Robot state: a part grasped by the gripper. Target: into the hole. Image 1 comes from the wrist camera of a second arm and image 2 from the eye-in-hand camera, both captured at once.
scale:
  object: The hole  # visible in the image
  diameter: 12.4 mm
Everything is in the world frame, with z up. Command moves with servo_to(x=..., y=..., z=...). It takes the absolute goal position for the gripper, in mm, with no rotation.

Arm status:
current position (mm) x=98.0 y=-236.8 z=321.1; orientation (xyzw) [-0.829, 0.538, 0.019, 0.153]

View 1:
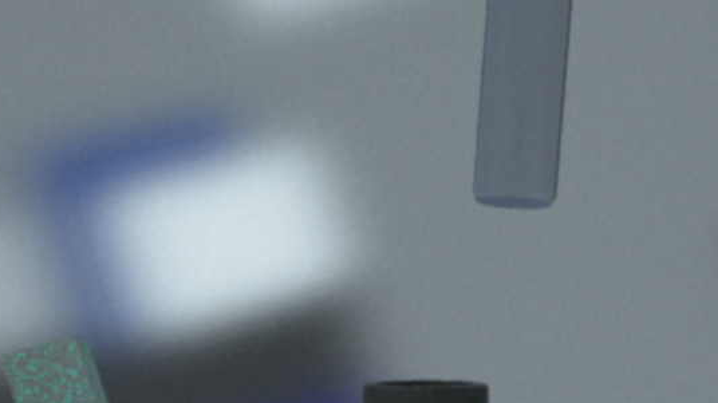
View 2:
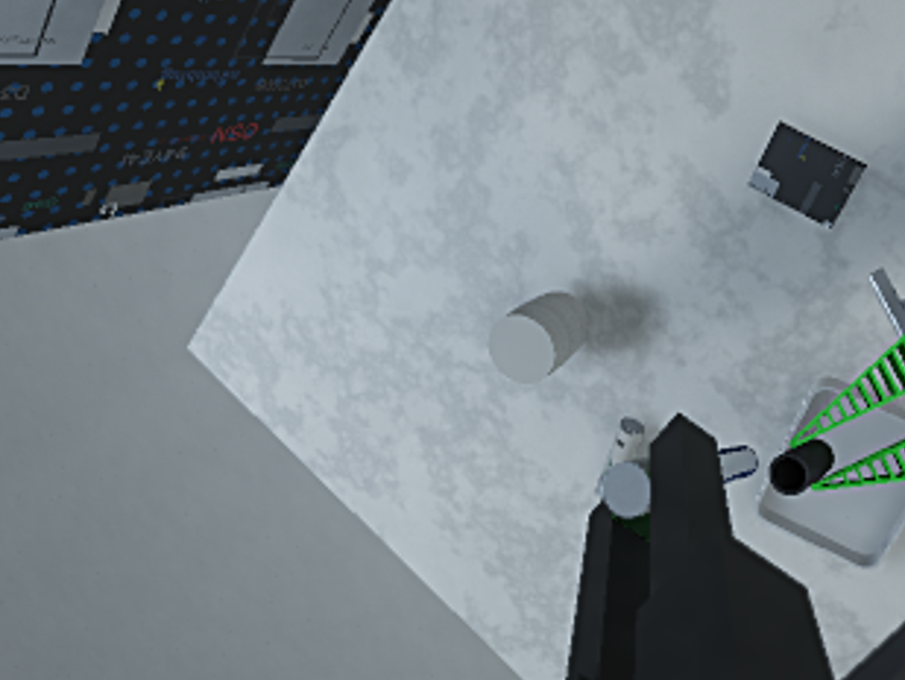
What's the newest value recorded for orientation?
[-0.829, 0.538, 0.019, 0.153]
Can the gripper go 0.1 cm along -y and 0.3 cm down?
servo_to(x=98.0, y=-237.8, z=318.1)
